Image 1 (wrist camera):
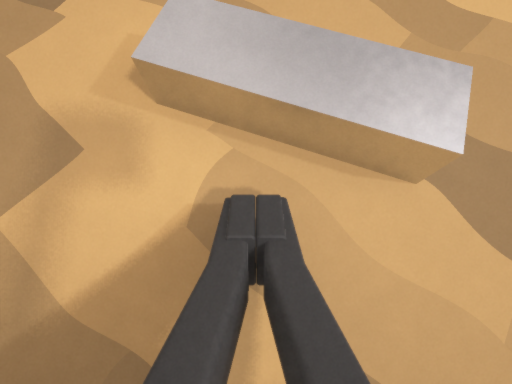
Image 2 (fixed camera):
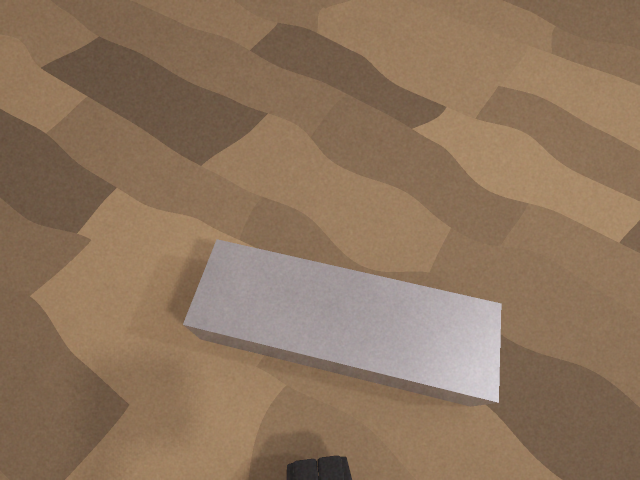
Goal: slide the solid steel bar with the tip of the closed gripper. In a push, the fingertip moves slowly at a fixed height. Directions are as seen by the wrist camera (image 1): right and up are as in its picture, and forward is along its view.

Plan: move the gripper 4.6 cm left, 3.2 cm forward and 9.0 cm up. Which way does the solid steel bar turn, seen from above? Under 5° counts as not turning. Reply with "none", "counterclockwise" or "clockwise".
clockwise
